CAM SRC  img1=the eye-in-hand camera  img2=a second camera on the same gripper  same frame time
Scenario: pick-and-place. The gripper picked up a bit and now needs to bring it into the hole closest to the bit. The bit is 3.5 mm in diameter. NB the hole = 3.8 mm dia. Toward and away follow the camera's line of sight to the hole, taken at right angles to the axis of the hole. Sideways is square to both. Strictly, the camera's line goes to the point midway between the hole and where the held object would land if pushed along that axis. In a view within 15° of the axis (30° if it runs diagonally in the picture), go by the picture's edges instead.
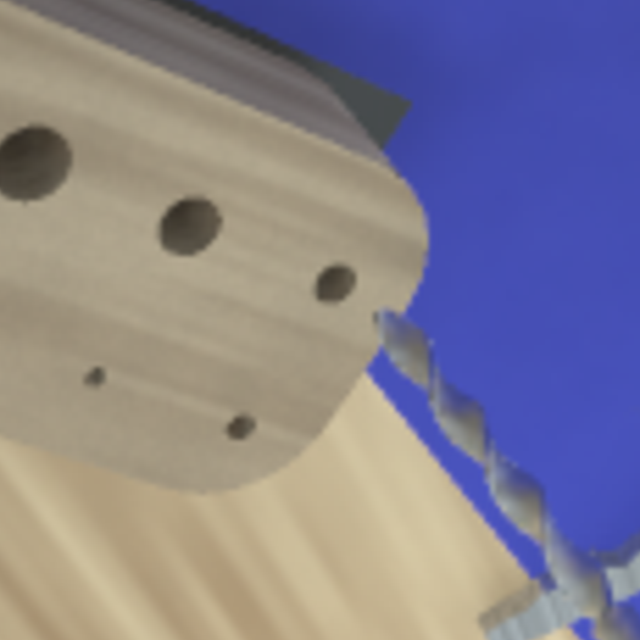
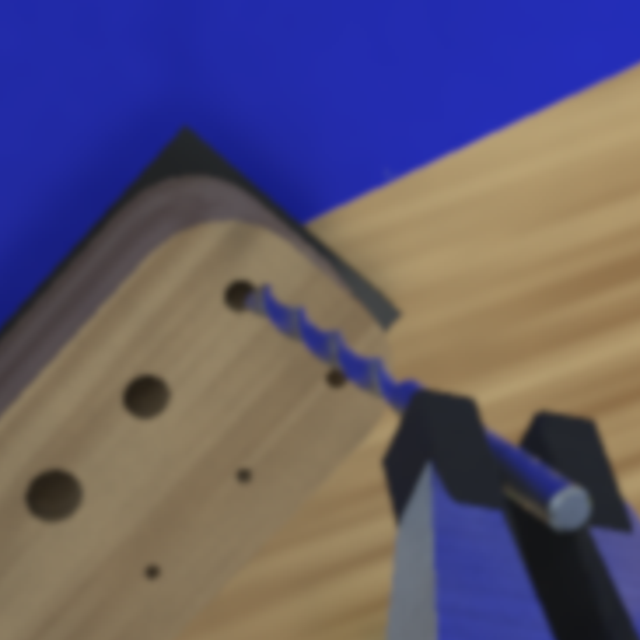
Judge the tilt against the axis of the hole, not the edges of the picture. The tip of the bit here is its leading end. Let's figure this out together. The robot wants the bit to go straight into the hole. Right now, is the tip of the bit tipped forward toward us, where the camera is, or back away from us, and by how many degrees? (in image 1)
Forward toward us, 10 degrees.
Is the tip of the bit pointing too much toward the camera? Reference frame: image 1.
Yes
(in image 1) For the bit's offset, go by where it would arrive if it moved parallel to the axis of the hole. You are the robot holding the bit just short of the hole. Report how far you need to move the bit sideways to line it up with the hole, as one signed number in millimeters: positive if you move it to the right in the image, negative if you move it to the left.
-1.8 mm
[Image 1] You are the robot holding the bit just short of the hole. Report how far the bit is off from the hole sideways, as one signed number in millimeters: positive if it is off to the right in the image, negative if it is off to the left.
+1.8 mm
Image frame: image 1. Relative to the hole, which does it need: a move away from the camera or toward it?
toward
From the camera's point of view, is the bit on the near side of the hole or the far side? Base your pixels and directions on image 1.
The far side.
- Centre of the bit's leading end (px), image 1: [388, 318]
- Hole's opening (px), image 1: [335, 284]
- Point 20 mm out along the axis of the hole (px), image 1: [434, 422]
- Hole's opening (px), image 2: [240, 295]
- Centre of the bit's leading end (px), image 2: [258, 295]
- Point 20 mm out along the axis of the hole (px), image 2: [286, 365]
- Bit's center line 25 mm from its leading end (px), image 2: [361, 366]
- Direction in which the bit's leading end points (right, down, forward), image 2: [-0.30, -0.25, 0.92]
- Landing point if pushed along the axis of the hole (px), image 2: [245, 276]
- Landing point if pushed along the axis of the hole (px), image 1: [359, 279]
